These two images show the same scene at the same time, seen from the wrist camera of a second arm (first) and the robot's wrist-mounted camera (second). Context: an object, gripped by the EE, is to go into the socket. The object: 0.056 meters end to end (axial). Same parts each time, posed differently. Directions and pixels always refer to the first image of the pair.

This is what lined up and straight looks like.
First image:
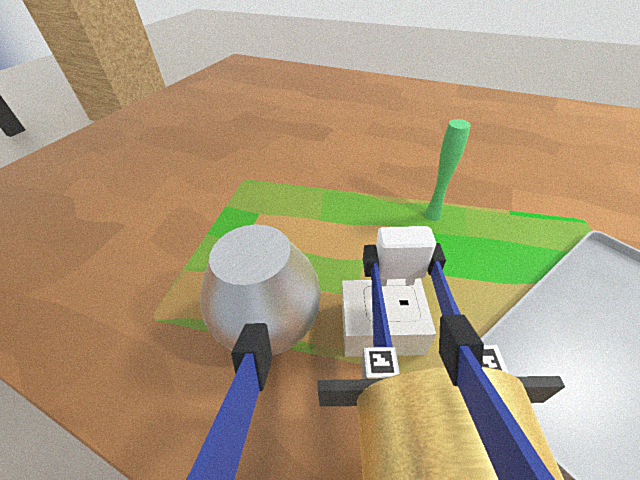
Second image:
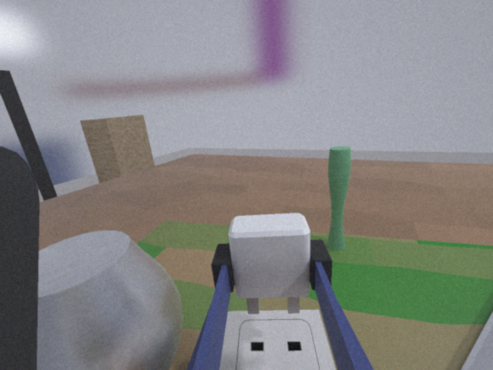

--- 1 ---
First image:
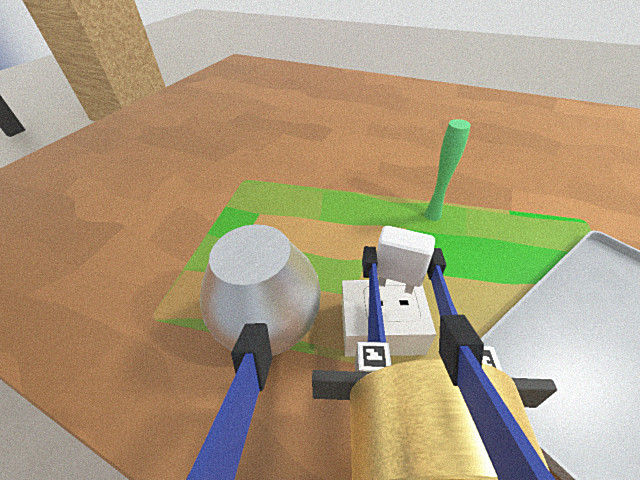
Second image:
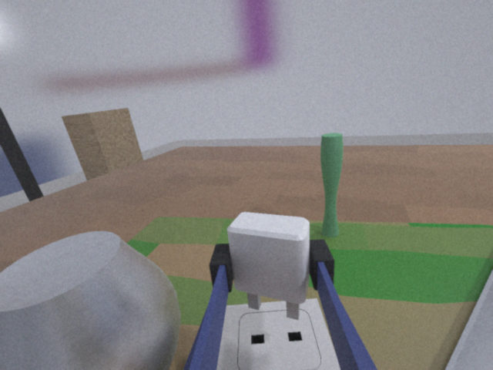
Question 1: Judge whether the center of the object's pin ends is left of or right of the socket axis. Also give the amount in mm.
0 mm

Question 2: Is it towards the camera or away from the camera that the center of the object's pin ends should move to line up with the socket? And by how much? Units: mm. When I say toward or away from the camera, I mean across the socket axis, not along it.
0 mm

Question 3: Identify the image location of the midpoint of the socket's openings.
(391, 302)

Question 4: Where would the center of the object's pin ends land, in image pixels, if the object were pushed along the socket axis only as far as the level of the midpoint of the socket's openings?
(391, 303)

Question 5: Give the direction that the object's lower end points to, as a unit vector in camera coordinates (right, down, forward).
[0.00, 0.73, 0.68]

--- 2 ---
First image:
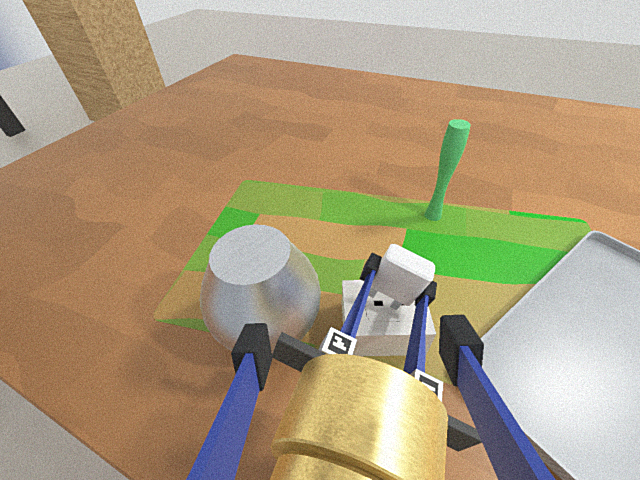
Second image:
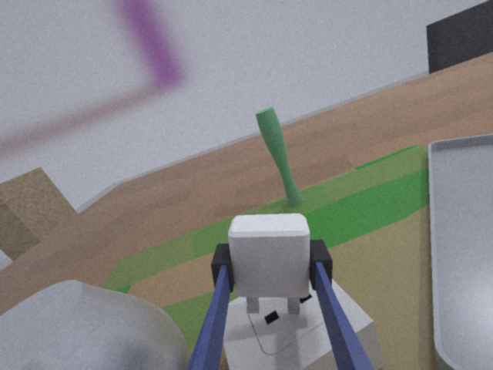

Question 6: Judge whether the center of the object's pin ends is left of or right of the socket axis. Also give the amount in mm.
Left, 8 mm

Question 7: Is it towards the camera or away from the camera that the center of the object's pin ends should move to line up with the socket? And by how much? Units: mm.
Away, 3 mm

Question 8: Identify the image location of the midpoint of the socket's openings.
(391, 302)

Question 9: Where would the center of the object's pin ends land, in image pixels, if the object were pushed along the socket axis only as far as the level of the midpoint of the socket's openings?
(381, 303)

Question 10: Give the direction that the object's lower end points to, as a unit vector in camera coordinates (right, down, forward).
[-0.26, 0.67, 0.70]

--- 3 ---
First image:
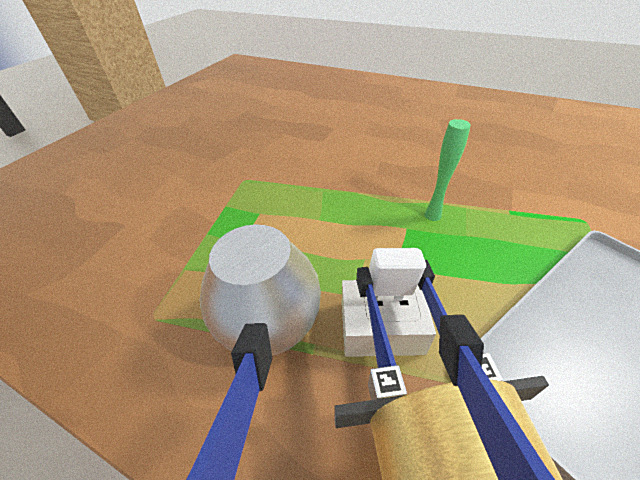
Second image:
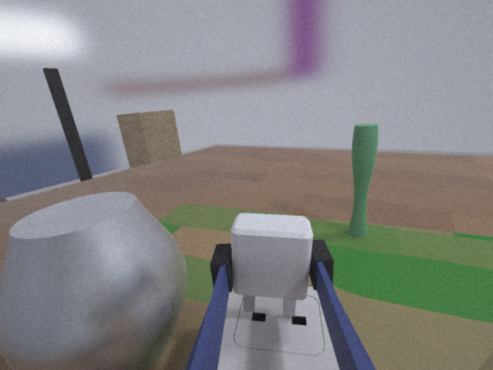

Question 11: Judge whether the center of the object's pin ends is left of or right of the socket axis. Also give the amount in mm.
Left, 6 mm

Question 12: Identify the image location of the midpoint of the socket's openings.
(391, 302)

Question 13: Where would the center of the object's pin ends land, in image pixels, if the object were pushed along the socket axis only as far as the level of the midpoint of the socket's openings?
(384, 301)

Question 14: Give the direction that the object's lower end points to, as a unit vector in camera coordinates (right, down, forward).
[-0.05, 0.70, 0.71]

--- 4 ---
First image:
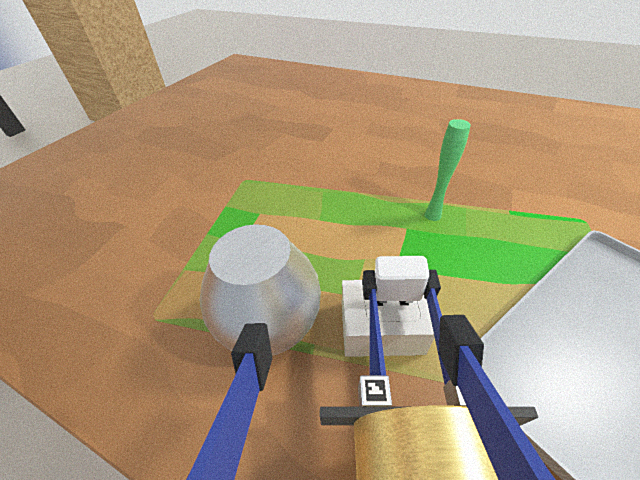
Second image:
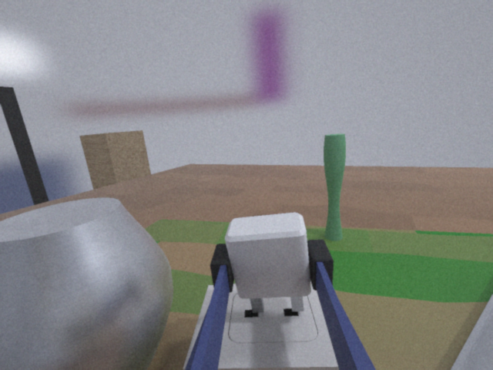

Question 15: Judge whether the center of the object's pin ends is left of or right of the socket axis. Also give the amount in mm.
Right, 3 mm

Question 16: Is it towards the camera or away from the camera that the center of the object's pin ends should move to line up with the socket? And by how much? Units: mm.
Towards, 2 mm

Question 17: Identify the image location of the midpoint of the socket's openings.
(391, 302)

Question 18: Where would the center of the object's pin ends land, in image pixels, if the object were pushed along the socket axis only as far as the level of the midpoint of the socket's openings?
(395, 301)

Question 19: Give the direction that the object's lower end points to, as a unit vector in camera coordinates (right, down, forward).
[0.11, 0.61, 0.79]

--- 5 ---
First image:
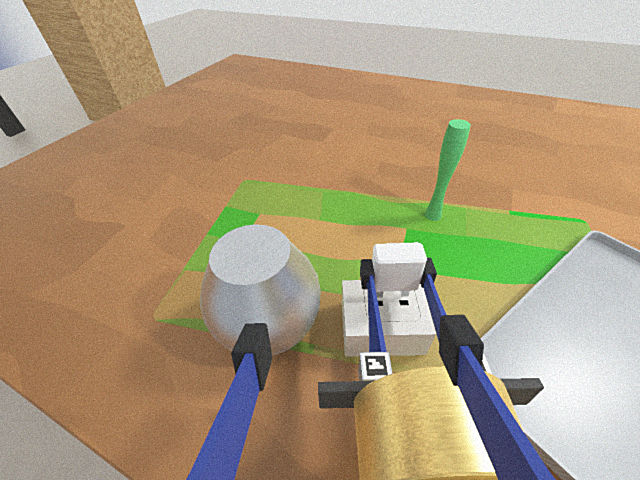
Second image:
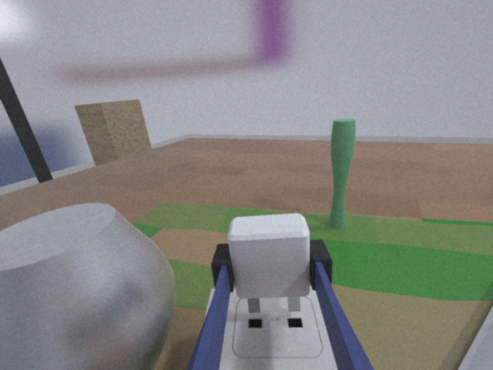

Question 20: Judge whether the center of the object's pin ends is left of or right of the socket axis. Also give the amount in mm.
Left, 1 mm

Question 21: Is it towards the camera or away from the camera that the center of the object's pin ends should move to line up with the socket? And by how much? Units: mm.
Towards, 4 mm

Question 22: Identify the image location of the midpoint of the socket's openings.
(391, 302)

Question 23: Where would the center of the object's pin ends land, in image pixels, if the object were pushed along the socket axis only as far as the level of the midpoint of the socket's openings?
(390, 299)

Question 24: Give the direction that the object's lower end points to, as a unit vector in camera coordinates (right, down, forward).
[0.05, 0.71, 0.71]
